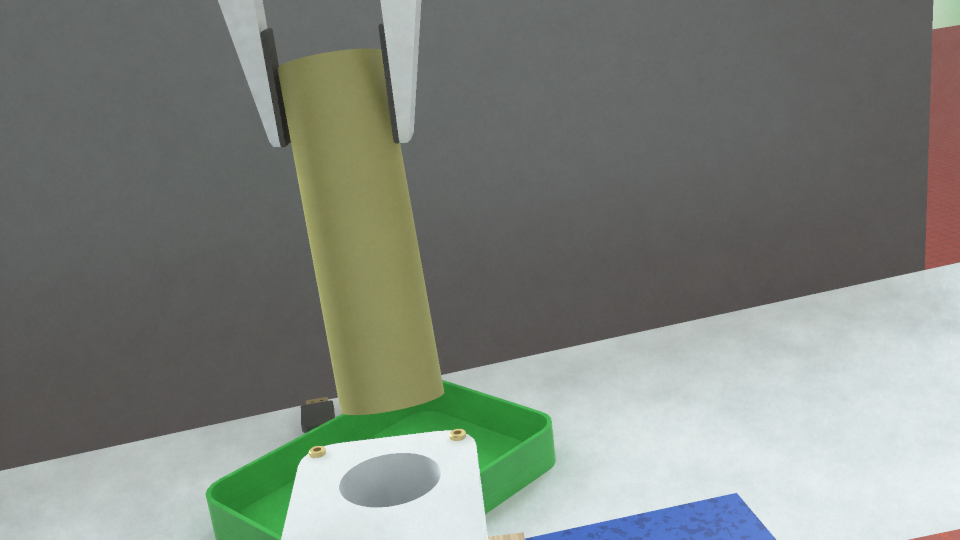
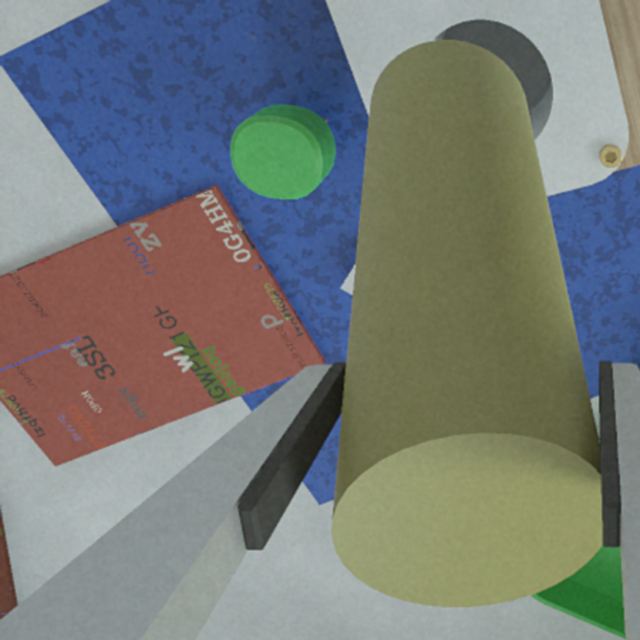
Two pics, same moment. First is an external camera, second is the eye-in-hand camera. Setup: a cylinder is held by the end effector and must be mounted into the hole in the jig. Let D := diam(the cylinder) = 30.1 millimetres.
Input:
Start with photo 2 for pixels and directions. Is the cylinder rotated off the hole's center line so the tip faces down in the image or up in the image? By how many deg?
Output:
up, 15 deg
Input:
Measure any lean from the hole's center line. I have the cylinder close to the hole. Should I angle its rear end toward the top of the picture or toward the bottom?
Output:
Top
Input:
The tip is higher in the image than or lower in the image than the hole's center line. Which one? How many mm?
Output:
0 mm
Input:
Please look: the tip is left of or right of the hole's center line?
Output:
left
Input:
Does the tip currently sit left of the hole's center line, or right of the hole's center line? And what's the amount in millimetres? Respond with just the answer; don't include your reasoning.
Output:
left, 5 mm
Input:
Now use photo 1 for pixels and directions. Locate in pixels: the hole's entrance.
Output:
(390, 478)
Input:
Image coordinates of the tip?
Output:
(392, 401)
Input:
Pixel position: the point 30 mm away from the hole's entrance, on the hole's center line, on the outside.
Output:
(375, 387)
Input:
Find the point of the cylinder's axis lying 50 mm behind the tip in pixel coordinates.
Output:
(361, 229)
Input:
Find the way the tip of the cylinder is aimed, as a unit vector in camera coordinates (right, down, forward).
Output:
[0.17, 0.98, 0.06]
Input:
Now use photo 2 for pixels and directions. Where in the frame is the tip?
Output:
(450, 116)
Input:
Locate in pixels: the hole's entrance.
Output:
(484, 92)
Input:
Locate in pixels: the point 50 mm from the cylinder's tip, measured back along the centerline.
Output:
(460, 267)
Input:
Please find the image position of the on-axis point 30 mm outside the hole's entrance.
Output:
(472, 121)
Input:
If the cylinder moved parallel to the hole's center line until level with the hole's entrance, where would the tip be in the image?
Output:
(463, 92)
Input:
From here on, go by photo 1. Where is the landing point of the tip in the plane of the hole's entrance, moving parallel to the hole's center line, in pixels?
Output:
(404, 479)
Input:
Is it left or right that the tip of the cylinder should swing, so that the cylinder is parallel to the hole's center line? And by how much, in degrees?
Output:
left, 1 deg
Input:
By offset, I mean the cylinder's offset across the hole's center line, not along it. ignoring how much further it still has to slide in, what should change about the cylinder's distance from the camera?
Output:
make it farther
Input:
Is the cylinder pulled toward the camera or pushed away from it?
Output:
pulled
